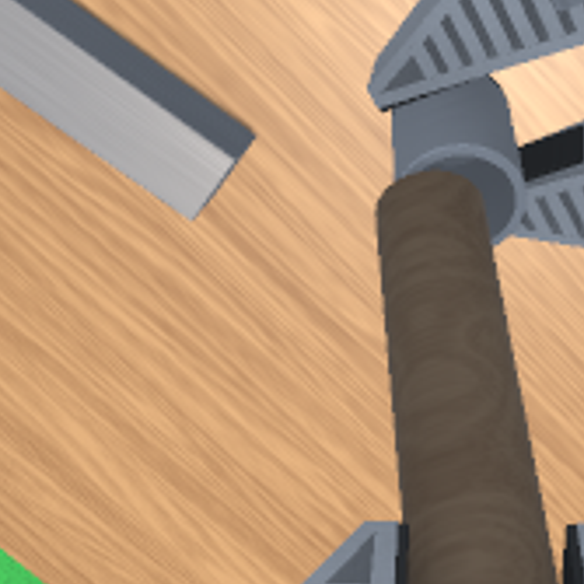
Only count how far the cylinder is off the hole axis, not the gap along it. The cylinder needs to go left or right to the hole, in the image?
Right
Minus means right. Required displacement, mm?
-5 mm
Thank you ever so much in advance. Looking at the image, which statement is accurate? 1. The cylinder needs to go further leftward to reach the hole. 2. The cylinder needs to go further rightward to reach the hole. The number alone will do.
2
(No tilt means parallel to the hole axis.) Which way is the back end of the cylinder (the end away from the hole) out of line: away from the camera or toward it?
Away from the camera
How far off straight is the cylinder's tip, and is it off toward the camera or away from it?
10.0°, toward the camera
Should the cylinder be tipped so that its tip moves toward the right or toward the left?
Its tip should move toward the right.
